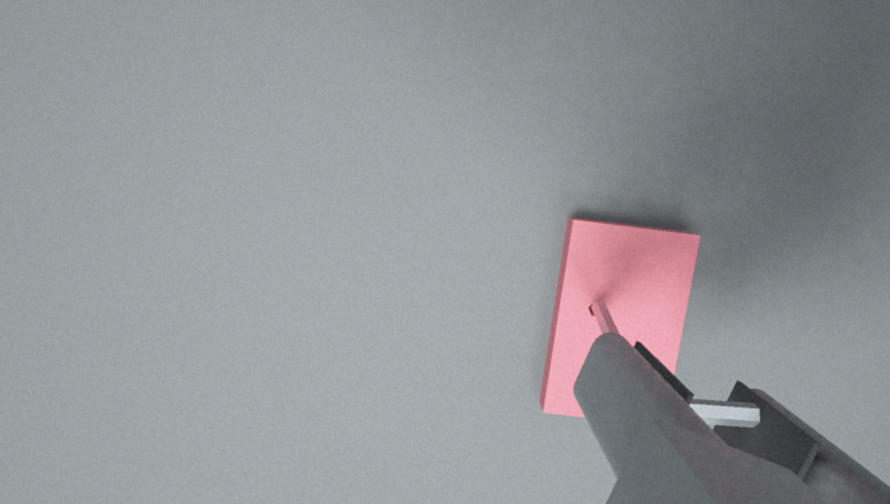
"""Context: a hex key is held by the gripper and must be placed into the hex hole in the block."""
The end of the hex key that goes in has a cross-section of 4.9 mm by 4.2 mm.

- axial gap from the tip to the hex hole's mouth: 2.5 mm

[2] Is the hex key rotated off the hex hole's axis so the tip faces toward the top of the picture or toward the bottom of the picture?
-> up

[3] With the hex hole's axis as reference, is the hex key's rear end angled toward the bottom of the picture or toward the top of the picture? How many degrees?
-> down, 5°

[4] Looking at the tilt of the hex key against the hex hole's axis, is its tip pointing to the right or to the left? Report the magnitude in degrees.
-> right, 5°

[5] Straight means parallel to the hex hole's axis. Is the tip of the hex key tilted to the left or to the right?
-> The tip is tilted to the right.
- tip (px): (599, 307)

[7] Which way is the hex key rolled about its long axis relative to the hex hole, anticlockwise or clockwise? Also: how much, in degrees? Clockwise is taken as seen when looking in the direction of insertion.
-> anticlockwise, 5°

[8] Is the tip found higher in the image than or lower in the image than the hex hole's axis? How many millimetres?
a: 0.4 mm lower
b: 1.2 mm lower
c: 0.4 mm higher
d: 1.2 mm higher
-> d
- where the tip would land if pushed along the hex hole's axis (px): (597, 305)
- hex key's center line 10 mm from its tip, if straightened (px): (607, 315)
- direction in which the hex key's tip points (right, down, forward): [0.09, -0.24, 0.97]
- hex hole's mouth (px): (596, 308)
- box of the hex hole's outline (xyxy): [588, 301, 604, 316]
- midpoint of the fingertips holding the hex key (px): (671, 397)
